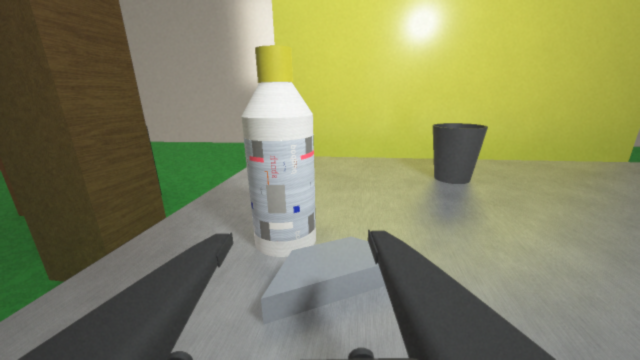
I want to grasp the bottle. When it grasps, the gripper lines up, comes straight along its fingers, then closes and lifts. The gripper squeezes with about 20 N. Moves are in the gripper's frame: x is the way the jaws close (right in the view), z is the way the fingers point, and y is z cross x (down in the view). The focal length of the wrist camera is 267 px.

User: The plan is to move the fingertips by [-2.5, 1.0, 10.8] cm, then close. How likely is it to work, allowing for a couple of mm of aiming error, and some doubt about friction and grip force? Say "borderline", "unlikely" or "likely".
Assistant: borderline
